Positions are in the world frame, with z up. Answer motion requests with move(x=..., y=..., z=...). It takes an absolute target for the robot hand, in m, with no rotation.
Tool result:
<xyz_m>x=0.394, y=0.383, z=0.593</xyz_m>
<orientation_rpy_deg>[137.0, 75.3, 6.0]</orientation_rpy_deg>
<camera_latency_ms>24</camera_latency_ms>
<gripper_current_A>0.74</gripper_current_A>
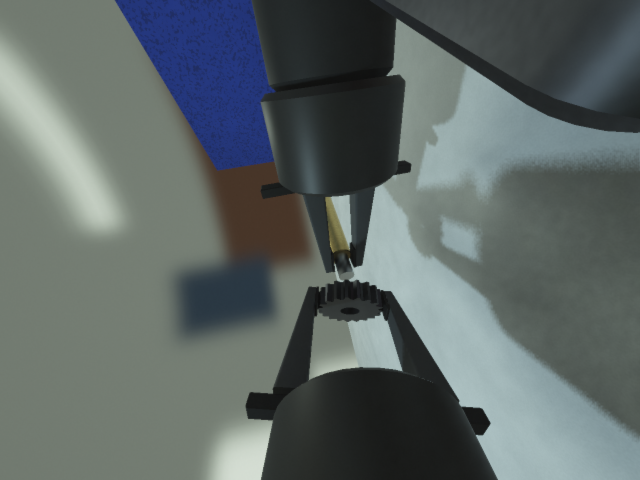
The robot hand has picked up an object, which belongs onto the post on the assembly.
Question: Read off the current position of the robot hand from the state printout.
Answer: x=0.394, y=0.383, z=0.593
